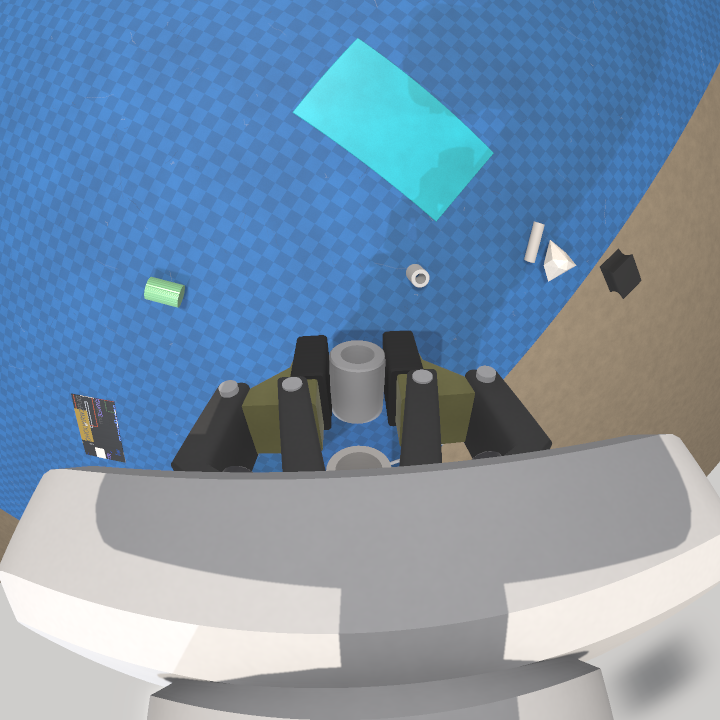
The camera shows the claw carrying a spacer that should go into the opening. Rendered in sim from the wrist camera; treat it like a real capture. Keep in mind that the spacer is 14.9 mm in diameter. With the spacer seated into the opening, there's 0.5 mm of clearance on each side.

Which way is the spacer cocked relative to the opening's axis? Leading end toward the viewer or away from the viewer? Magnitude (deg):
1 degree toward

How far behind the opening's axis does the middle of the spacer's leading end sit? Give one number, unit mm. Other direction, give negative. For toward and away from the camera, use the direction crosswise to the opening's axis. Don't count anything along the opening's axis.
1.9

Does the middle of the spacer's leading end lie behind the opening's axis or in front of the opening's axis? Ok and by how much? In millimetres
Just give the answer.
1.9 mm behind

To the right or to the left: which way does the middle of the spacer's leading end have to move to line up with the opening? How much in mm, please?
0.1 mm right
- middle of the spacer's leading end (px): (356, 405)
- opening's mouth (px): (358, 469)
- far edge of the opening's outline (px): (358, 452)
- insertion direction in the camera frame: [0.02, 0.82, 0.57]
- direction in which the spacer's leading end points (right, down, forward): [-0.02, 0.83, 0.56]

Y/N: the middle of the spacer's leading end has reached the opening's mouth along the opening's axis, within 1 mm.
no
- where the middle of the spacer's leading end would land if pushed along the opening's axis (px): (358, 465)
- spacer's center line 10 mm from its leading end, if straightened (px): (356, 378)
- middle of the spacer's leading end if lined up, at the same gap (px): (357, 410)
